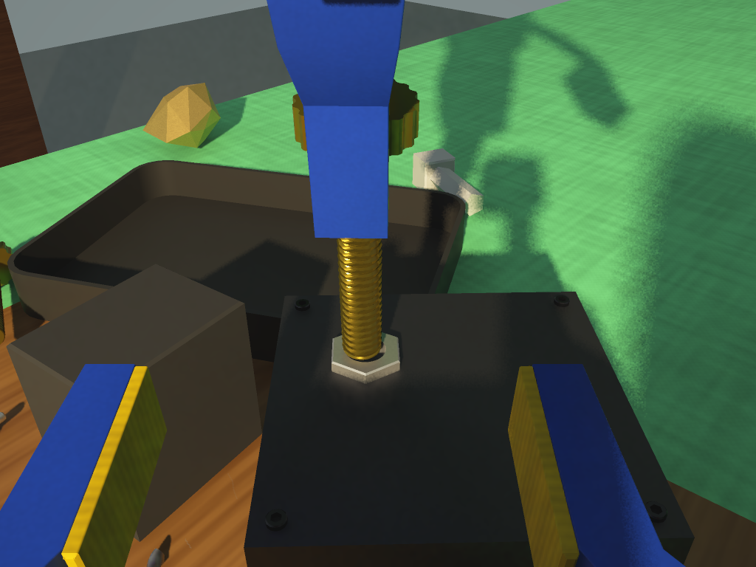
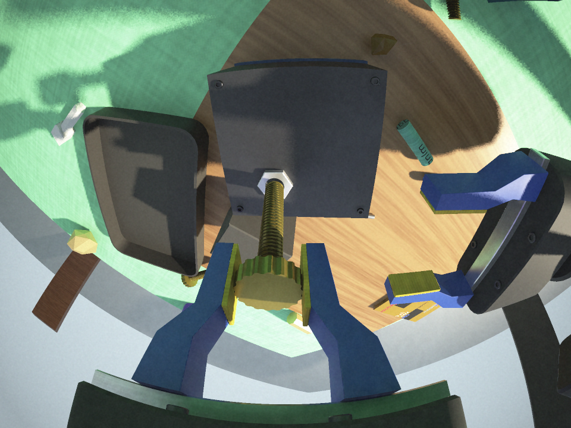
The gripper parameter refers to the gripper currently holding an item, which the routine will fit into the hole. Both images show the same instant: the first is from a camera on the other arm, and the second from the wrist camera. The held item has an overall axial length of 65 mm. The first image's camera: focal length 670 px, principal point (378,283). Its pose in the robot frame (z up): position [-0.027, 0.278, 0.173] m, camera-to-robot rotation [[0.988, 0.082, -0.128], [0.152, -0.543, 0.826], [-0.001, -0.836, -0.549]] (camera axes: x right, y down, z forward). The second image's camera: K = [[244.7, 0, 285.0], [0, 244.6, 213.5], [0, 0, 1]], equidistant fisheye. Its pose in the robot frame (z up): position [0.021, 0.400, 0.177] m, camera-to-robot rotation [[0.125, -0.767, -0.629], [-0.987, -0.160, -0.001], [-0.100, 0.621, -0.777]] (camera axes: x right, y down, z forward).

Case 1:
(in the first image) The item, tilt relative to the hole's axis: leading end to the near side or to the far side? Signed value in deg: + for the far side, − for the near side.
6
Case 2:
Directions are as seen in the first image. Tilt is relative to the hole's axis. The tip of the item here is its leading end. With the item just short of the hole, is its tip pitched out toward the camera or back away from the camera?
Back away from the camera
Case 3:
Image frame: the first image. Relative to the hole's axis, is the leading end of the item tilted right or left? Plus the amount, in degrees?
0 deg
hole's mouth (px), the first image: (365,348)
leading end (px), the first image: (362,346)
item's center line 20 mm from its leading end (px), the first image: (360,284)
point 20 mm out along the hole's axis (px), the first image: (364,281)
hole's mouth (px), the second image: (274,186)
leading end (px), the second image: (274,188)
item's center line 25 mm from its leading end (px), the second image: (272,218)
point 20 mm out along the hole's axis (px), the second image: (268,209)
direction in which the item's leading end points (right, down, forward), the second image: [0.00, -0.62, 0.78]
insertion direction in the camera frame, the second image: [0.10, -0.62, 0.78]
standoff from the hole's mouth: 0.6 mm
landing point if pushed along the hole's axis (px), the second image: (274,187)
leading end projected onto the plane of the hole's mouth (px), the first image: (362,348)
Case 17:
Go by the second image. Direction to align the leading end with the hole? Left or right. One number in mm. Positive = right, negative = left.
-0.2
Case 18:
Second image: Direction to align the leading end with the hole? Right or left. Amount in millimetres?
left, 0.2 mm
